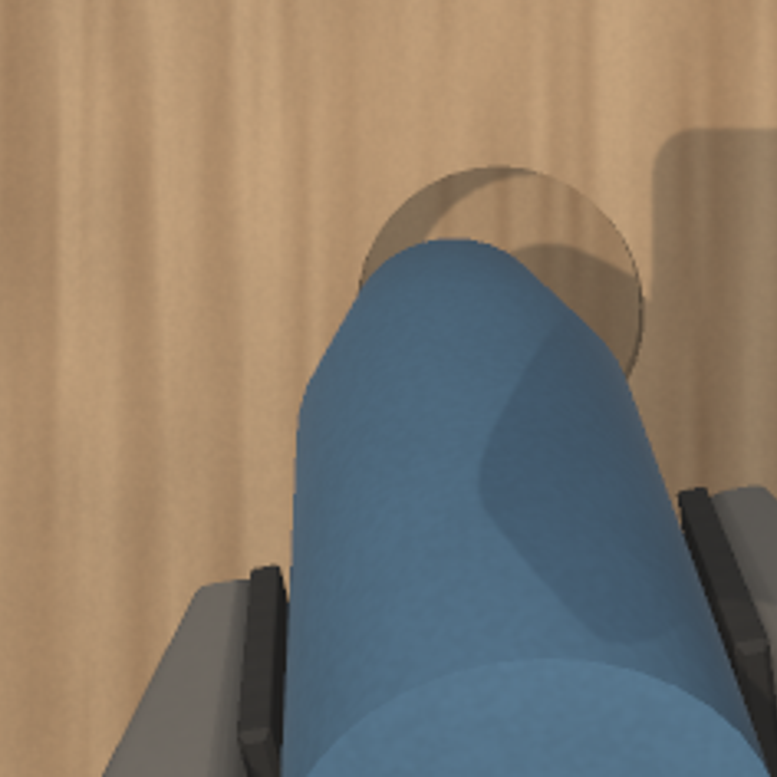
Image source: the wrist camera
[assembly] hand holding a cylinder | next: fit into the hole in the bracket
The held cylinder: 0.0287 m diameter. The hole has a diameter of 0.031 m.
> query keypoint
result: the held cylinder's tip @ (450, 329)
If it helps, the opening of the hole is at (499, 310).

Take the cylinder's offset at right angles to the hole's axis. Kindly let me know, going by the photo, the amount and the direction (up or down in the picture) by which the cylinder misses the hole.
Up, 1.1 mm
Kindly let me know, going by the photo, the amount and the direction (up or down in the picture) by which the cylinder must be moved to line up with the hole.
Down, 1.1 mm
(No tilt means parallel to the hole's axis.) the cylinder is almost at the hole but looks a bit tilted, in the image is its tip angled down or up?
its tip is angled up.
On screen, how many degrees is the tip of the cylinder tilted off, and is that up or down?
19.7°, up
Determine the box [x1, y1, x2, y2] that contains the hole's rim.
[358, 167, 642, 455]
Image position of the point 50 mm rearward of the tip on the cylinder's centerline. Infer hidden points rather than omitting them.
(514, 753)
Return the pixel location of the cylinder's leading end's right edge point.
(549, 325)
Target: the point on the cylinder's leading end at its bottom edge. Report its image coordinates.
(447, 416)
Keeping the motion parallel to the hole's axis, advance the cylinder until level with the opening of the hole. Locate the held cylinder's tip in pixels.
(451, 300)
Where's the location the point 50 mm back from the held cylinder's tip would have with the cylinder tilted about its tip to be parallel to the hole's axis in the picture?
(443, 489)
